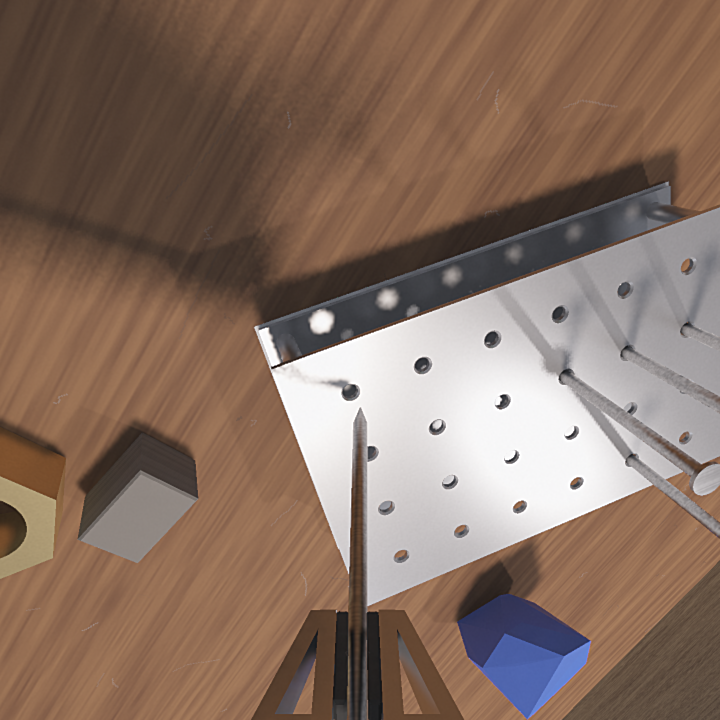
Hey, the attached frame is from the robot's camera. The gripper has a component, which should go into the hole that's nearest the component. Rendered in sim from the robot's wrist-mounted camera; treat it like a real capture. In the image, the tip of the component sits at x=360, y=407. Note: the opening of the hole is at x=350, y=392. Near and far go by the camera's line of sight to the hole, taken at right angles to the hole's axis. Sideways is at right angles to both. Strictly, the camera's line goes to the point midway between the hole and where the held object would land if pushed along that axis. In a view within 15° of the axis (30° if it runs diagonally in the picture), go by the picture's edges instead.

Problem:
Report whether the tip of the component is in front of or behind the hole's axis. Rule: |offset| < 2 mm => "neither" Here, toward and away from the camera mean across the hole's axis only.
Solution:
neither
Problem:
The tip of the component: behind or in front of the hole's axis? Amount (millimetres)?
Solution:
0.7 mm behind
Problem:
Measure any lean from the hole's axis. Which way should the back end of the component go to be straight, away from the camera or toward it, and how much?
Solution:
Toward the camera, 9 degrees.
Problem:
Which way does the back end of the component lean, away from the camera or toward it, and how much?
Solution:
Away from the camera, 9 degrees.
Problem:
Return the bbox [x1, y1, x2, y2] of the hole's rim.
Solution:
[343, 385, 358, 399]
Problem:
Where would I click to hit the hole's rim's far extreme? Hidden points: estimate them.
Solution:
x=354, y=398
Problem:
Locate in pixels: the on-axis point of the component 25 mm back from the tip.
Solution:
x=359, y=501
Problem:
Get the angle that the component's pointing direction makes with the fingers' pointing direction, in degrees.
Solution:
16
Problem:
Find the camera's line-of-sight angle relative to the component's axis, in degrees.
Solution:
45
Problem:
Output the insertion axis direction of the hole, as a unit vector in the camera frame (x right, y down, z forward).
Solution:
[-0.26, -0.40, 0.88]
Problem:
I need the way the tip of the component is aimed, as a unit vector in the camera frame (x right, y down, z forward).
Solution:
[0.01, -0.66, 0.76]
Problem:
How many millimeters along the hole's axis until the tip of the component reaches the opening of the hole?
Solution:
6.6 mm
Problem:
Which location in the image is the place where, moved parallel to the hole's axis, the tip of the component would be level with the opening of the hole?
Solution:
x=352, y=394
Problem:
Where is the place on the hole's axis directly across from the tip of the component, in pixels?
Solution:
x=358, y=405
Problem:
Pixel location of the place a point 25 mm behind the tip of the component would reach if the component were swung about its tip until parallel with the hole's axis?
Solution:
x=396, y=470
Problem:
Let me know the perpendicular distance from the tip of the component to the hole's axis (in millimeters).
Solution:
0.7
